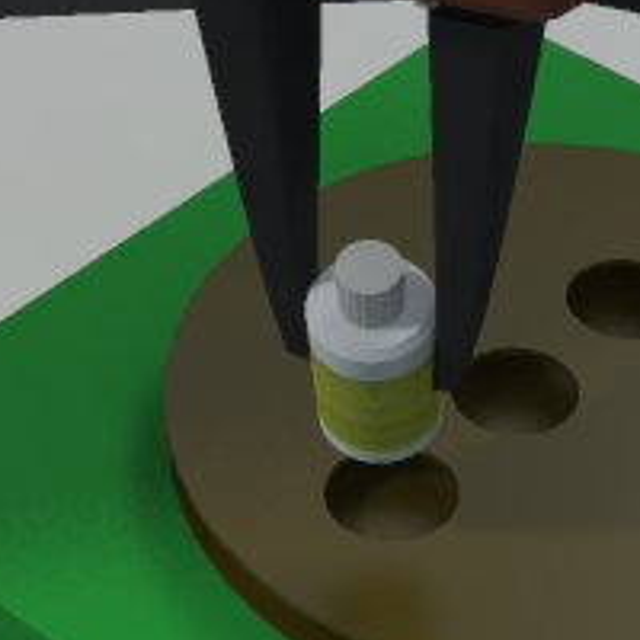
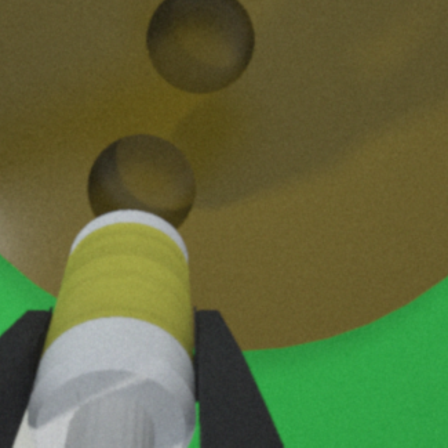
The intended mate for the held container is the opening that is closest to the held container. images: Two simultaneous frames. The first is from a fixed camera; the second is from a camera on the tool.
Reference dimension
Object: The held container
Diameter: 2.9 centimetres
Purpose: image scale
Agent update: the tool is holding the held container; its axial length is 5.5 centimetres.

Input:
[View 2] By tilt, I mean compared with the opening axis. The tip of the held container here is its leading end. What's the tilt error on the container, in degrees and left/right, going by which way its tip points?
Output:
5° left
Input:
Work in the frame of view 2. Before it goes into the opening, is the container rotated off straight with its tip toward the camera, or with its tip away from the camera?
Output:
It's rotated with its tip toward the camera.
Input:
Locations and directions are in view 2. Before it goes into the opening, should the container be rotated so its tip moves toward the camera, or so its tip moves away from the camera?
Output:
It should be rotated so its tip moves away from the camera.
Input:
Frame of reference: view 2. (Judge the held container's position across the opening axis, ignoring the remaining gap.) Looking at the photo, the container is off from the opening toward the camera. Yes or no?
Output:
No
